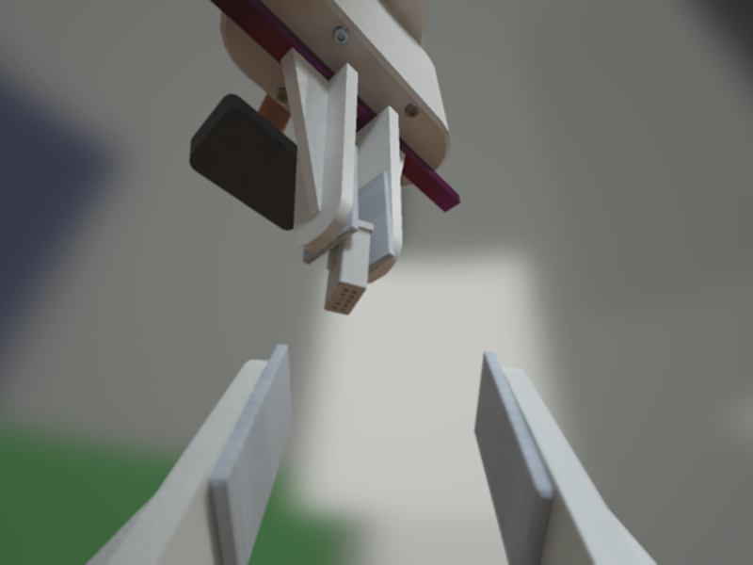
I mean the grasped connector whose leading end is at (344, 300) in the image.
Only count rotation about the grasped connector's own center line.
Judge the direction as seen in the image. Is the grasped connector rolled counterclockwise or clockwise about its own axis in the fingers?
counterclockwise

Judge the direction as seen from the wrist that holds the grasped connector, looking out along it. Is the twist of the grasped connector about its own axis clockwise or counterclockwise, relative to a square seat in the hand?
clockwise

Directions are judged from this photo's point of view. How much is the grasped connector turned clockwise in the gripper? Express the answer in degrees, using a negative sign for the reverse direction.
-26

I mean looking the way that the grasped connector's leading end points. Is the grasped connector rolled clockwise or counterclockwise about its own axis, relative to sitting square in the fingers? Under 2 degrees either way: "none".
clockwise
